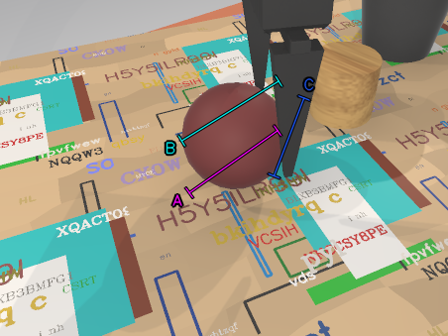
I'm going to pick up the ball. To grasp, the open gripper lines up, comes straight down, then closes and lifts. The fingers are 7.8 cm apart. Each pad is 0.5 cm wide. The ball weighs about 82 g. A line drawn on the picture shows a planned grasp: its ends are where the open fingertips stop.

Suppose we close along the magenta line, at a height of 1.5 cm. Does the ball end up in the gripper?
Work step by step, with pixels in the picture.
Open fingertips: (189, 192) and (277, 130)
Way in: clear.
The fingers overlap it by 4.9 cm from their tips.
Width at the pads: 6.4 cm
Once gripped, the pads press on it head-on.
Weight: about 82 g
Center of mass: (235, 136), 0.2 cm horizontally from the middle of where it's gripped
The pads can hold that.
Answer: Yes
